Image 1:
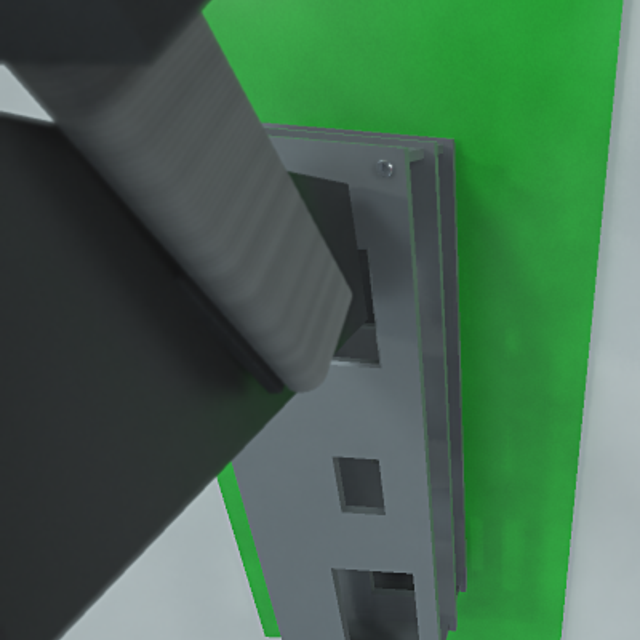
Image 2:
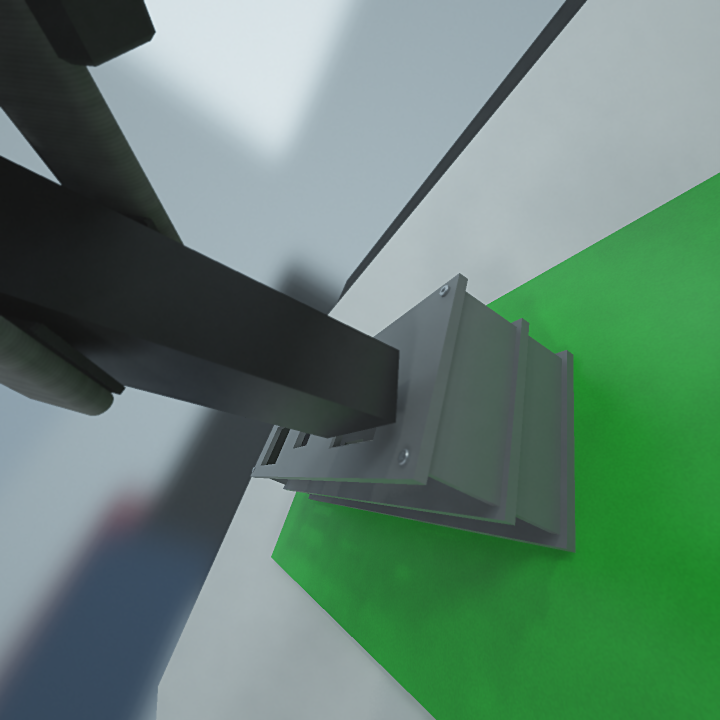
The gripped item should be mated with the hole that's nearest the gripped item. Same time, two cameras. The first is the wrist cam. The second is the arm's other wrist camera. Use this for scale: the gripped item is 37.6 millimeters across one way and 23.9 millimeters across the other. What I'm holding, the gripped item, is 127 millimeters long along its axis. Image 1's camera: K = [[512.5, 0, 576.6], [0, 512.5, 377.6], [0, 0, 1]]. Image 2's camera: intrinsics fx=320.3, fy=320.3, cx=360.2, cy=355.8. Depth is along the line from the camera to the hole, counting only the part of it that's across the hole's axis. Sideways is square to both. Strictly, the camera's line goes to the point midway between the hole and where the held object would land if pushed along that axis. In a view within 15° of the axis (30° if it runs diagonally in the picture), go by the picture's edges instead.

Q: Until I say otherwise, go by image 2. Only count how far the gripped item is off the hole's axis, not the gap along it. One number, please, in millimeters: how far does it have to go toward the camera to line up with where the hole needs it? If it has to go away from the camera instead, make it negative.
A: -17 mm

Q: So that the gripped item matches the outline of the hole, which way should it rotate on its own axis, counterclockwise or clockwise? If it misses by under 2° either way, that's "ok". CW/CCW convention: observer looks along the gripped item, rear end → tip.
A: clockwise

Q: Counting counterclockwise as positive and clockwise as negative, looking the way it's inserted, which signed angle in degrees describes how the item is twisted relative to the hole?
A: 4°

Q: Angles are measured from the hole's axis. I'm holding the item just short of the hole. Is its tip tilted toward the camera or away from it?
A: Away from the camera.

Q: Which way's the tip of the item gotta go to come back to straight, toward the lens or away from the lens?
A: Toward
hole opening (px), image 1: (333, 308)
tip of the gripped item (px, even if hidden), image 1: (314, 255)
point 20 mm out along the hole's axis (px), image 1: (302, 332)
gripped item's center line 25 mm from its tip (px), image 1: (284, 263)
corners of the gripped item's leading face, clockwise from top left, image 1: (260, 189), (345, 188), (363, 314), (285, 318)
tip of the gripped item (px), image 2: (363, 398)
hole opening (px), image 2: (358, 414)
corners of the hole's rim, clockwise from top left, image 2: (348, 397), (390, 377), (372, 438), (330, 446)
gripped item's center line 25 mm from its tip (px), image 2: (300, 376)
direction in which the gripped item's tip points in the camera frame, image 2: [0.79, 0.35, 0.50]
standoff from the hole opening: 7 mm
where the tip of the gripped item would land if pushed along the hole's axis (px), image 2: (380, 407)
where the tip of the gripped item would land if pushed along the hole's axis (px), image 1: (326, 249)

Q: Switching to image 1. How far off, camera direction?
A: 11 mm too close to the camera.

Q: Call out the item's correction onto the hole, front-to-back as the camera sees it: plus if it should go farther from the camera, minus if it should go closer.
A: +11 mm
